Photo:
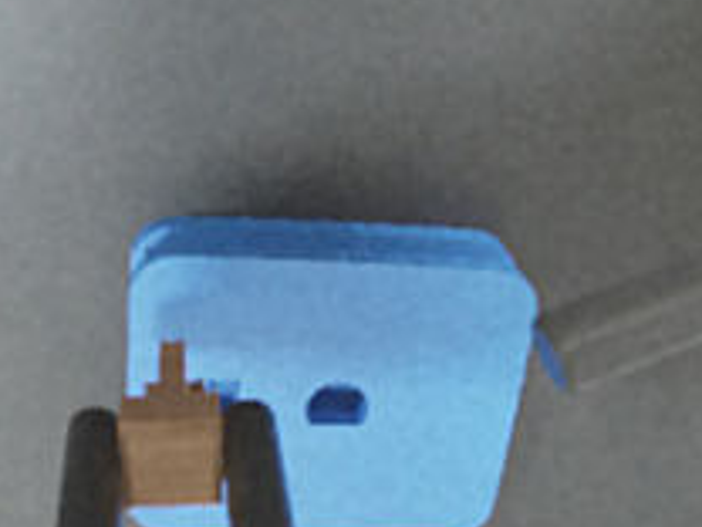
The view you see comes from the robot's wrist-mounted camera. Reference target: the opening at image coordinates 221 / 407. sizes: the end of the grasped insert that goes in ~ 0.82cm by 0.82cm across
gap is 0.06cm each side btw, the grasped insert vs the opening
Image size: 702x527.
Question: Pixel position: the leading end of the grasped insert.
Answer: [173, 366]

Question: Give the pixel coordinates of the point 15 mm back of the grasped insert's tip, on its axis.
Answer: [172, 418]

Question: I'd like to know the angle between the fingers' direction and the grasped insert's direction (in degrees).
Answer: 3

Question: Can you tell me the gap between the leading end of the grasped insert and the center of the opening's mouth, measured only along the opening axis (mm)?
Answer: 11.6

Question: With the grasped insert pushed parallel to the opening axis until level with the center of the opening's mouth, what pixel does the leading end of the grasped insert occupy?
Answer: [172, 326]

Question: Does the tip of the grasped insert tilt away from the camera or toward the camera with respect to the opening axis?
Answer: Away

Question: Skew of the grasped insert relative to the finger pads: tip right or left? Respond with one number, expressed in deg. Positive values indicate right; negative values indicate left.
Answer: 1

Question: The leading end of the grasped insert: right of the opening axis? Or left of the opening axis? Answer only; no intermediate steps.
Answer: Left

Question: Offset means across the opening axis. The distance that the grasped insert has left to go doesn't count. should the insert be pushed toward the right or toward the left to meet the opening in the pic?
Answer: toward the right

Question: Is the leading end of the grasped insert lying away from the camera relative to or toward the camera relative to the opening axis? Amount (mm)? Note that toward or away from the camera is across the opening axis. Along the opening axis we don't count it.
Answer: 14.1 mm toward

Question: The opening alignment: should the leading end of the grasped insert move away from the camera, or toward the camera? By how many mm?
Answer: 14.1 mm away
